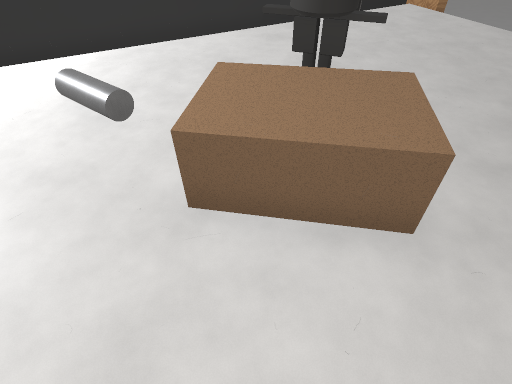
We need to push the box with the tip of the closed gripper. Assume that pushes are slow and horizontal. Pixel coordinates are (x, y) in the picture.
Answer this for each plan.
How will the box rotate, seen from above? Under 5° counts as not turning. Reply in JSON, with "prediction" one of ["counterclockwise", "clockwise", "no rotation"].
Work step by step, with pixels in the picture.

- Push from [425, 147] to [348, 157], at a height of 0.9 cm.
Center of mass: [304, 138]
Looking along the push, its line passes 0.1 cm right of the center of mass.
That leaves almost no lever to turn it.
Answer: {"prediction": "no rotation"}
